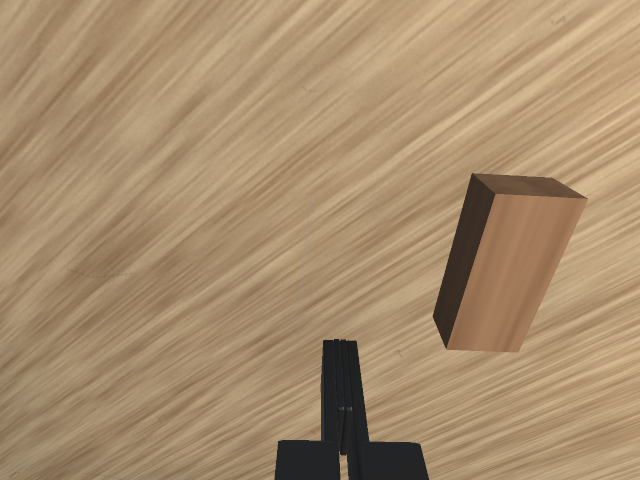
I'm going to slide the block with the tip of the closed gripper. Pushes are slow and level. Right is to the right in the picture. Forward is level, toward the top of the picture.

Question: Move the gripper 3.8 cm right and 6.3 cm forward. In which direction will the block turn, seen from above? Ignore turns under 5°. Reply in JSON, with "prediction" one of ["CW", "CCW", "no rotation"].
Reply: {"prediction": "CW"}

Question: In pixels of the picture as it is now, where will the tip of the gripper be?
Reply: (488, 190)

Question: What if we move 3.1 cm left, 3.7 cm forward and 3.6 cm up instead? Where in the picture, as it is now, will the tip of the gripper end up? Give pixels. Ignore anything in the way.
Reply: (202, 371)

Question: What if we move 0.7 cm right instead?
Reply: (358, 361)

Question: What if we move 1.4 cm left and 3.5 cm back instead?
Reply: (299, 425)
